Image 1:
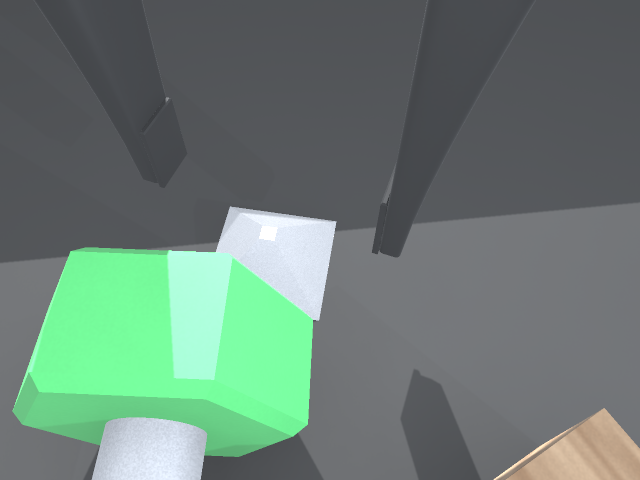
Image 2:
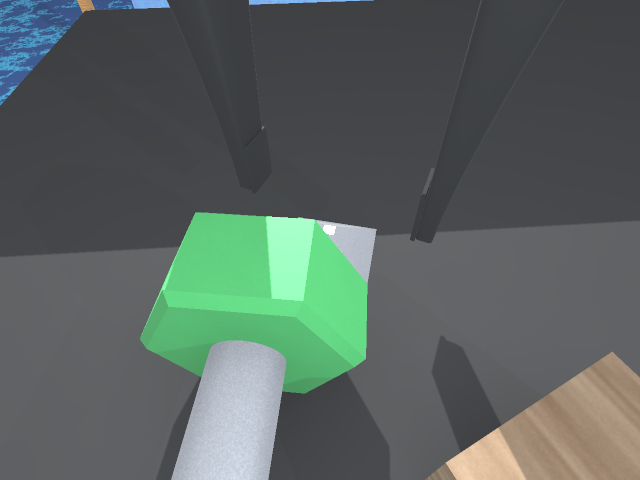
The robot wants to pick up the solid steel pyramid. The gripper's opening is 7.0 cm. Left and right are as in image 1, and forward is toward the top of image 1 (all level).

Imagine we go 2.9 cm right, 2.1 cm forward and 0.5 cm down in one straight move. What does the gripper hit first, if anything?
Nothing
